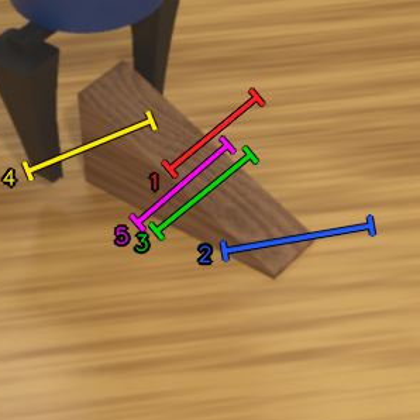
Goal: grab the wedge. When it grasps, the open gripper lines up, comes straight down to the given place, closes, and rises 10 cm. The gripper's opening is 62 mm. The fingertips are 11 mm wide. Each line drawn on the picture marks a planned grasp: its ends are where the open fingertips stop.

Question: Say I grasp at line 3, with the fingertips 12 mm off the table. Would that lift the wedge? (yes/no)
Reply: yes
